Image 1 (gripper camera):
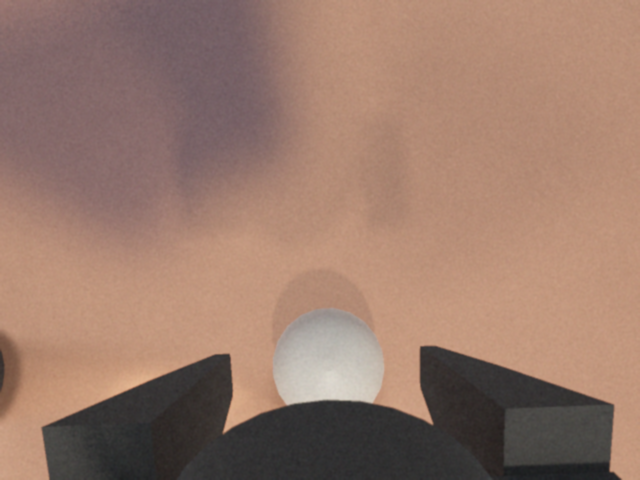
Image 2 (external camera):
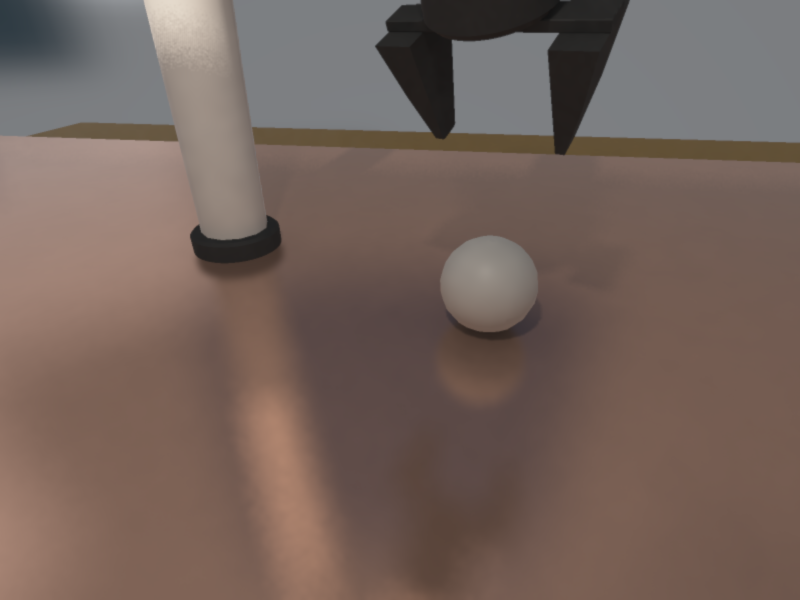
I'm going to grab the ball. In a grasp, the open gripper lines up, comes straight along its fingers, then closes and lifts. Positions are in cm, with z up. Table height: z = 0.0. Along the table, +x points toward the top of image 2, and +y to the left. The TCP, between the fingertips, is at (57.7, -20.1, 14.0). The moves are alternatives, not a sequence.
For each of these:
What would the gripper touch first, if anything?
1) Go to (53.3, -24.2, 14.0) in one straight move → Nothing
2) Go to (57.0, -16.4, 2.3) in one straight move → The ball
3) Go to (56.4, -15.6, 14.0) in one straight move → Nothing
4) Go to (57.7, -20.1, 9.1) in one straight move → Nothing
